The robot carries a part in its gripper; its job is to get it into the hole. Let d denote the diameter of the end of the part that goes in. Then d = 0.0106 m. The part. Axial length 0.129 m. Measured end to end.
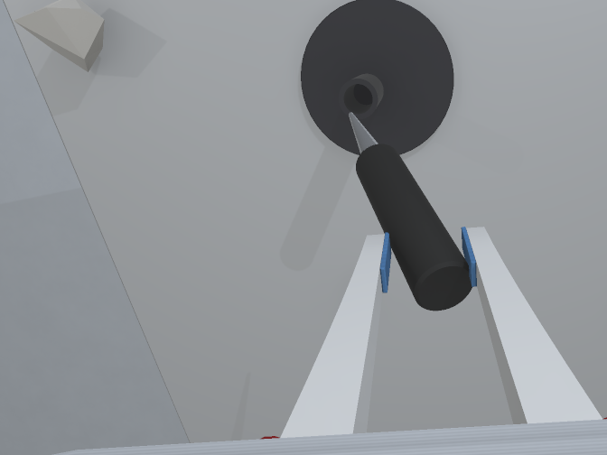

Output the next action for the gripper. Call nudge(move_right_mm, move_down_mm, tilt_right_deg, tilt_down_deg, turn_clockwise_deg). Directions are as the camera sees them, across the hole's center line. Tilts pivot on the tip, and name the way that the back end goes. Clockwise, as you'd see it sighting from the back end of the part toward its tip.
nudge(-0.4, -3.3, -17, -16, 0)
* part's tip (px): (350, 114)
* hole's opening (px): (358, 99)
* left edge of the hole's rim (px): (343, 99)
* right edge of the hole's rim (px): (372, 99)
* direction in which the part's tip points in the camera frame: [-0.29, -0.58, 0.76]
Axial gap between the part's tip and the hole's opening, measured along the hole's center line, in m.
Unclear from nearly end-on: roughly 0.0350 to 0.0660 m. A look from the side would settle it.
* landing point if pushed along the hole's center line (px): (359, 105)
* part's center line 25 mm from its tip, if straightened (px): (344, 121)
